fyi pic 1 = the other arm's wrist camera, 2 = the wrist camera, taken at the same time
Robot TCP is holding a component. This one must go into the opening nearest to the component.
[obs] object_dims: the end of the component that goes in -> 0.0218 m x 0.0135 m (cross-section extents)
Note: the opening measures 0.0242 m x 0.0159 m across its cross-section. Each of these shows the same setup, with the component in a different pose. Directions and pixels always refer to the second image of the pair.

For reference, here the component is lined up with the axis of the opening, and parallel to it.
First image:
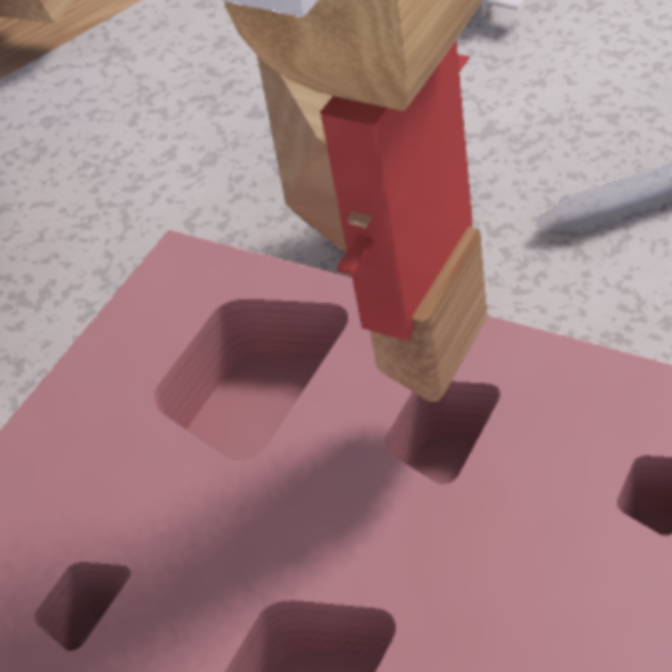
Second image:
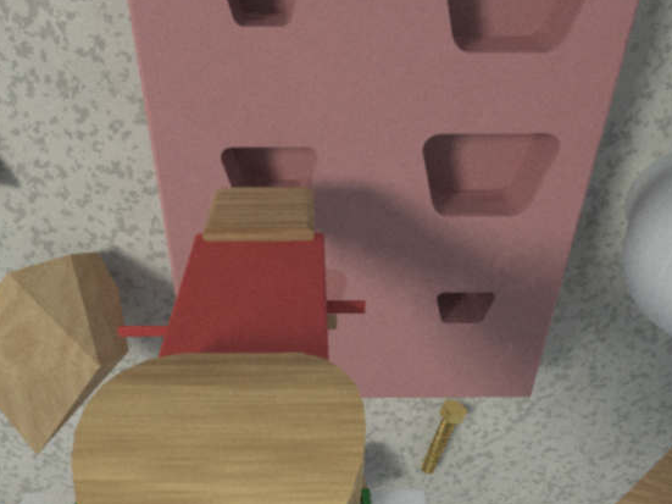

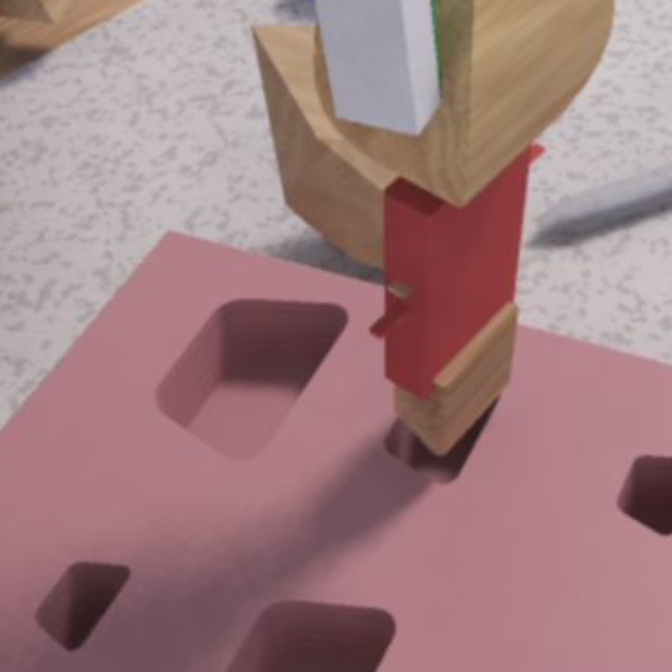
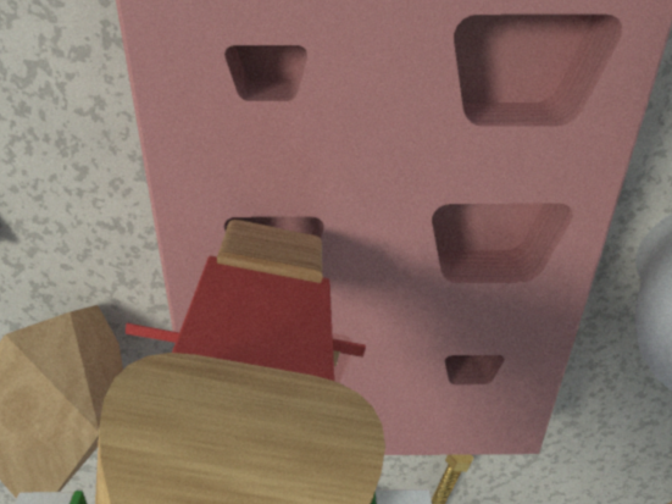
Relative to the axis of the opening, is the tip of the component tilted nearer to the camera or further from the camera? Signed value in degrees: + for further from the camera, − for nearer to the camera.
7

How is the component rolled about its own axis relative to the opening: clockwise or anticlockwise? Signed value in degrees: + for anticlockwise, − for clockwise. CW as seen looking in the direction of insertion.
-12

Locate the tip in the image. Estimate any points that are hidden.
(271, 253)

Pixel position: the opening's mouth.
(274, 246)

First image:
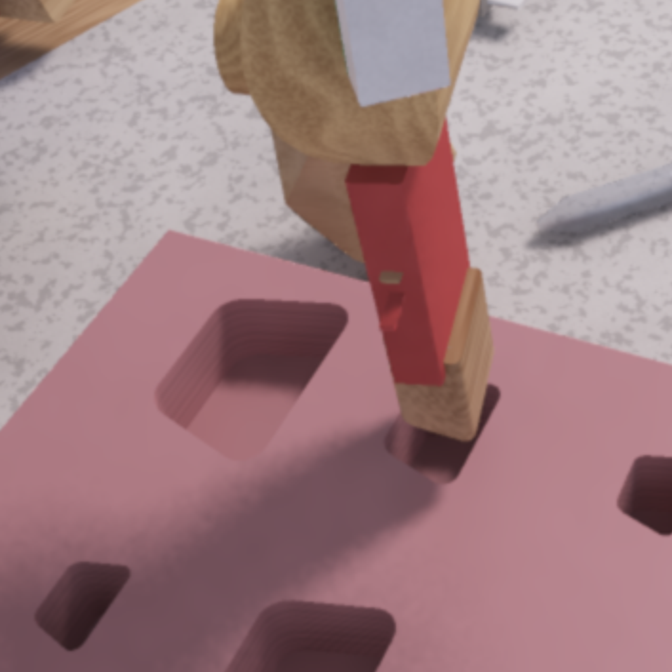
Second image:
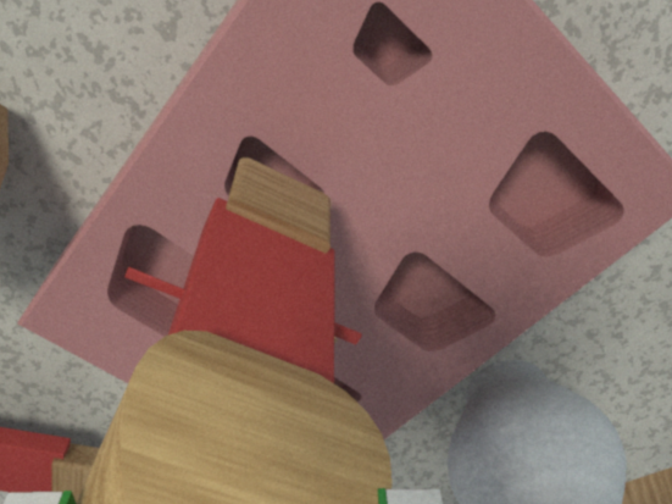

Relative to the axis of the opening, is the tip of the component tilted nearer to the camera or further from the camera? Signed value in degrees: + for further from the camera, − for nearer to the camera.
-3

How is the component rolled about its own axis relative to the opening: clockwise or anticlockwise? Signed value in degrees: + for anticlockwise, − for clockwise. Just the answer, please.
13

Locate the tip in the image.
(275, 200)

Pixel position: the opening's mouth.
(269, 188)

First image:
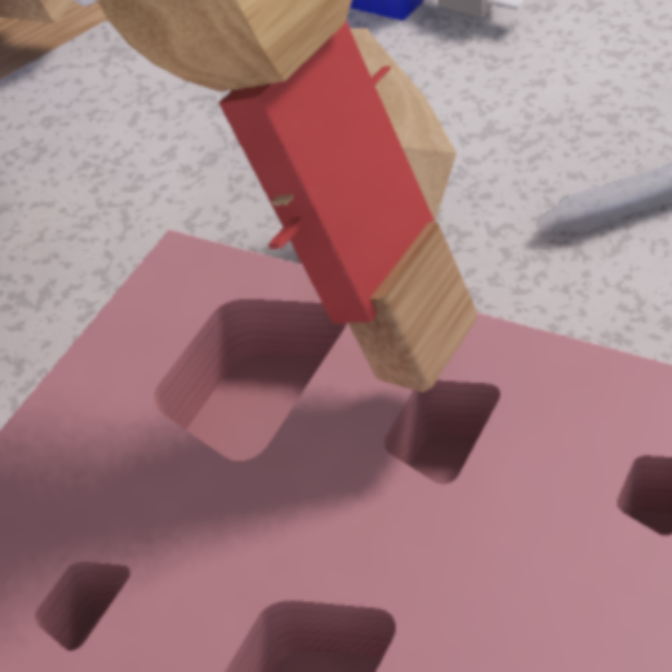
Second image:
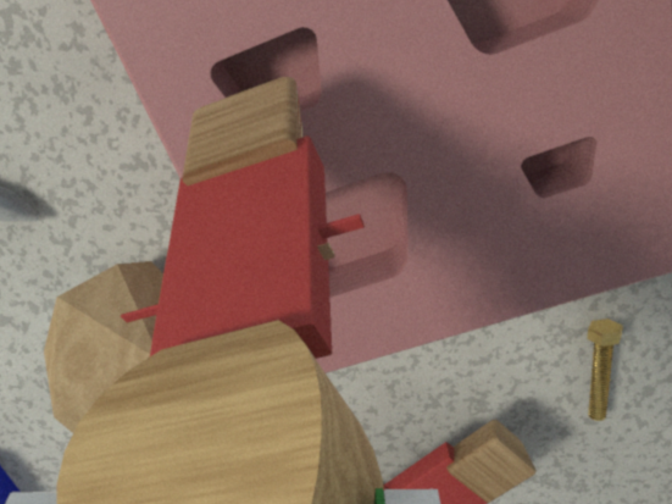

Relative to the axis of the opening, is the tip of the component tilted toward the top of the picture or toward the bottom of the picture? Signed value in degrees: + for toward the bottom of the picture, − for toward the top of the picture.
-21

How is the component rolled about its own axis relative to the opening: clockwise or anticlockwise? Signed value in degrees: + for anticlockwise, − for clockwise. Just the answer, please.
0

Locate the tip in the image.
(255, 119)

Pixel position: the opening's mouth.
(272, 82)
